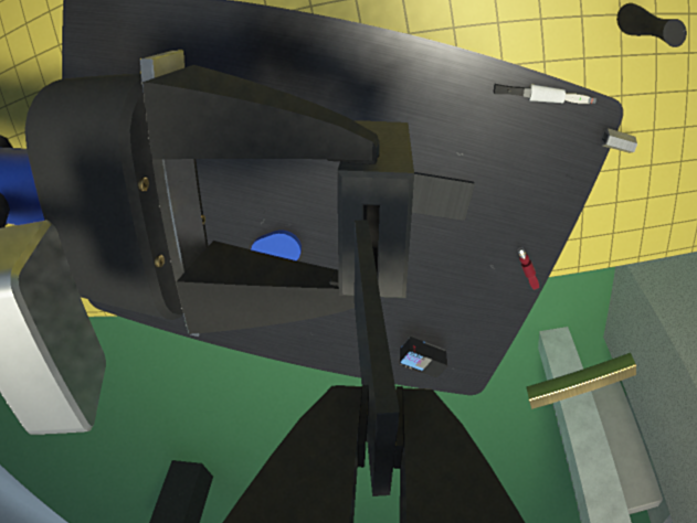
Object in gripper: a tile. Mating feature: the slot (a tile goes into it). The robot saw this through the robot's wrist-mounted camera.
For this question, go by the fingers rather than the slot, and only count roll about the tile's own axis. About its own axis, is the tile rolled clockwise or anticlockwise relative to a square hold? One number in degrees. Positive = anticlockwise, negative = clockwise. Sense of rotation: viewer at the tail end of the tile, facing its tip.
0
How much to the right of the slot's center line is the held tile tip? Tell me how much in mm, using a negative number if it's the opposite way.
-3
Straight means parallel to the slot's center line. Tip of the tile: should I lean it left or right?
Right.
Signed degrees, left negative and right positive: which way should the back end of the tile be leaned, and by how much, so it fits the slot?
-7°
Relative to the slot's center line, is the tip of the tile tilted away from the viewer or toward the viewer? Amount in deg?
0°
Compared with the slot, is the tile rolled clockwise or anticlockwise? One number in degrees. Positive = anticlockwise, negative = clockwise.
0
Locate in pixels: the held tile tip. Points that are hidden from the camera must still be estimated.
(360, 263)
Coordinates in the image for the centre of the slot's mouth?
(370, 249)
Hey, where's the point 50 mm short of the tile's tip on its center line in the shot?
(373, 373)
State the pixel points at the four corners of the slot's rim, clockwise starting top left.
(363, 205), (379, 205), (376, 289), (362, 288)
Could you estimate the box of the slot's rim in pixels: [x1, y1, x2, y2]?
[362, 205, 379, 289]
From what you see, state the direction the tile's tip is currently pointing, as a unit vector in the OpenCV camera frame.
[-0.08, -0.45, 0.89]
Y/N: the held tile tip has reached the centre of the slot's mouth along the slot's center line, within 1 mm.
no
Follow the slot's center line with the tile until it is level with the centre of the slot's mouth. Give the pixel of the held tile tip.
(362, 249)
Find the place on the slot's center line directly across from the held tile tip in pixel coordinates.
(369, 263)
